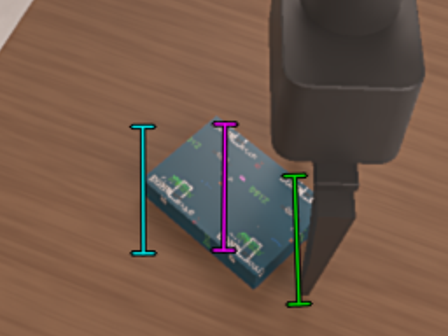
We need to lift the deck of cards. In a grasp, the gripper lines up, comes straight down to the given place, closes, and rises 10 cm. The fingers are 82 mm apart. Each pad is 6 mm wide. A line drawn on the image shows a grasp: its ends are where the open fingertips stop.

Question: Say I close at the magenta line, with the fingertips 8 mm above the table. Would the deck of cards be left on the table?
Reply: Yes.
